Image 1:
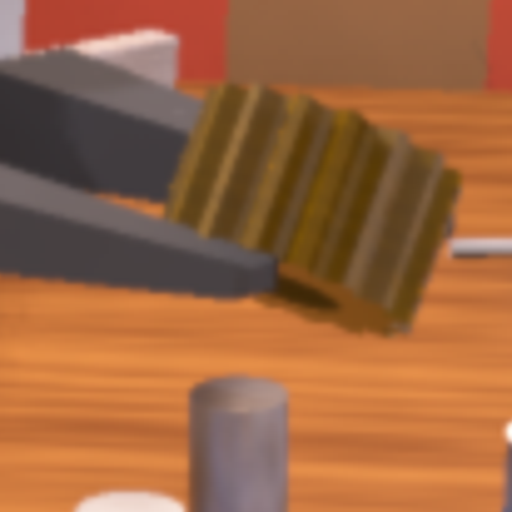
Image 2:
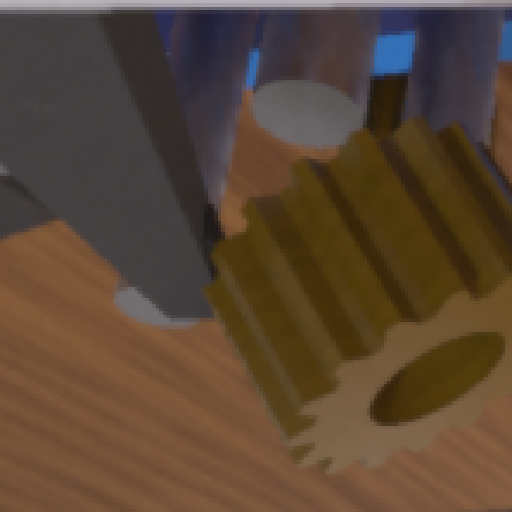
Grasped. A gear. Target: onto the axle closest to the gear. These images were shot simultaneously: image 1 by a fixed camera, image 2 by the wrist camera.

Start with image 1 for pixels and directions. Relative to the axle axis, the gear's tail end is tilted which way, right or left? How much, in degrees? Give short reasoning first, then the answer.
Leading end at [281, 287]
10 mm back along its center line: [309, 209]
If it were straight, that would be at [282, 207]
The difference has a component of 27.3 px right
At about 8.34 px/mm, that's 27.3 / 8.34 = 3.3 mm
Its tail end leans asin(3.3 / 10) = 19° that way, so its leading end points left
=> Right, 19°
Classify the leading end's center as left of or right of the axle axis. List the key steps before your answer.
Leading end at [281, 287], axle at [239, 393]
Gap along the axis ≈ 12.3 mm
Pushed straight on, it lands at [279, 382]
Its miss has a component of 40.4 px right
Scale that way ≈ 8.23 px/mm
Offset = 40.4 / 8.23 = 4.9 mm
=> Right
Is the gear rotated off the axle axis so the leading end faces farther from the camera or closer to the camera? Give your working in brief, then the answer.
If it were straight, the gear would be seen about 71° from end-on
It's seen about 100° from end-on
Its tail end leans 100 - 71 = 29° farther from the camera, so its leading end points closer to the camera
=> Closer
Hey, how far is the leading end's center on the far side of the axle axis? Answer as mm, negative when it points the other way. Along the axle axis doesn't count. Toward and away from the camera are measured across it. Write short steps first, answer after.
Image 1: leading end at [281, 287], axle at [239, 393]
Image 2: leading end at [348, 230], axle at [307, 115]
Let g be the gap along the axis, d the offset away from image 1's camera, and s the offset to the right in image 1
s ≈ 4.9 mm
In image 1 it looks 12.8 mm out along the axis: 0.94 g + 0.35 d = 12.8
In image 2 it looks 10.6 mm out along the axis: 0.83 g - 0.4 d + 0.39 s = 10.6
Solving: g = 12.2 mm, d = 3.7 mm
=> 3.7
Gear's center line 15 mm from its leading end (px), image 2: [417, 345]
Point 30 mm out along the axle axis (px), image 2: [263, 372]
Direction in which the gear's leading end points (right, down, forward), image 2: [-0.48, -0.82, 0.31]
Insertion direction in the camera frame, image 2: [0.11, -0.93, 0.35]
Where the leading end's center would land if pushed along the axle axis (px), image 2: [364, 130]
